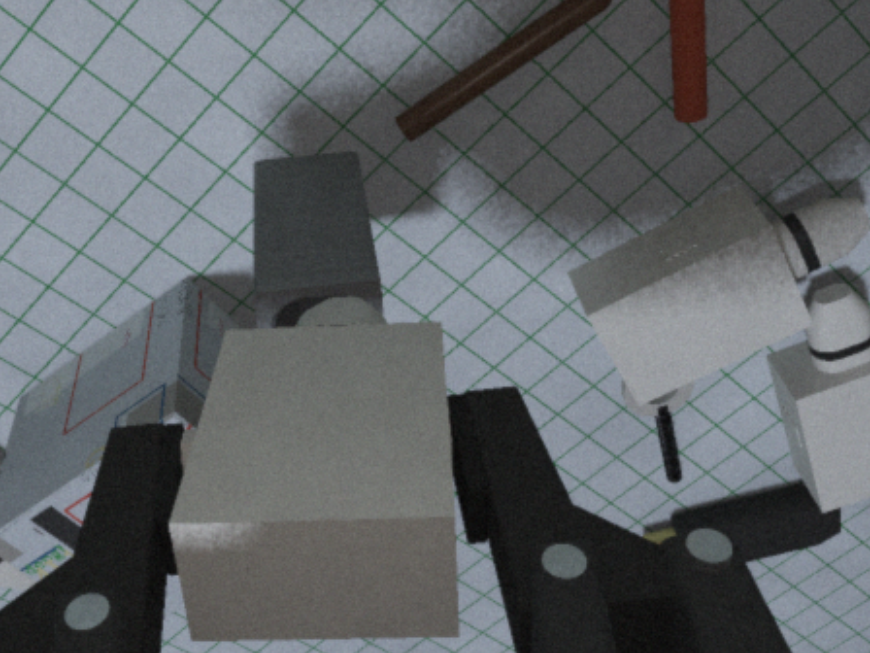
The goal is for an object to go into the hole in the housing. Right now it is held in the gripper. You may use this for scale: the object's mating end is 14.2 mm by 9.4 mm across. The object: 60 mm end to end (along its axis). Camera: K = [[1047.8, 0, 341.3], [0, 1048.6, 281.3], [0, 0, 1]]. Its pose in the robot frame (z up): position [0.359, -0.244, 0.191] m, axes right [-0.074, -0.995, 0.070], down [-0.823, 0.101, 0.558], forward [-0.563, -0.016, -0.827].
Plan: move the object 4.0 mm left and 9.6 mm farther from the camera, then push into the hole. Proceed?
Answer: Not yet. Swing the object's rear end 6° right and 7° farther from the camera, pivoting on its leading end. Then make that move, and guide it straight in.
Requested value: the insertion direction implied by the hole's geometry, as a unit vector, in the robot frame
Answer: [0.00, 0.00, -1.00]
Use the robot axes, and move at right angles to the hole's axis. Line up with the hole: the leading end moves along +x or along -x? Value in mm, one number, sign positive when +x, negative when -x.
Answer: -9.6
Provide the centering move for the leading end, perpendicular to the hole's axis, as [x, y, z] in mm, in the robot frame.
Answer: [-9.6, 3.9, 0.0]
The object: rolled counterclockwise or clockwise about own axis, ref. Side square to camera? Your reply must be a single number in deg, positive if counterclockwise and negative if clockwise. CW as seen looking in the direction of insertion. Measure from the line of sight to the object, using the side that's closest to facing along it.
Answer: 9
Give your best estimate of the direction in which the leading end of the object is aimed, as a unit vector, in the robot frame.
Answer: [-0.12, -0.11, -0.99]
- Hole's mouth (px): (321, 326)
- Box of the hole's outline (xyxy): [275, 298, 366, 353]
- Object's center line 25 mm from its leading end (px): (335, 400)
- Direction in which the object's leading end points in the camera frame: [0.05, -0.46, 0.89]
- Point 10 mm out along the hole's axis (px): (324, 363)
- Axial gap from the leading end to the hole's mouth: 9.7 mm
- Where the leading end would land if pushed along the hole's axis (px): (339, 277)
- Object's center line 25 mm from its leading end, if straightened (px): (357, 417)
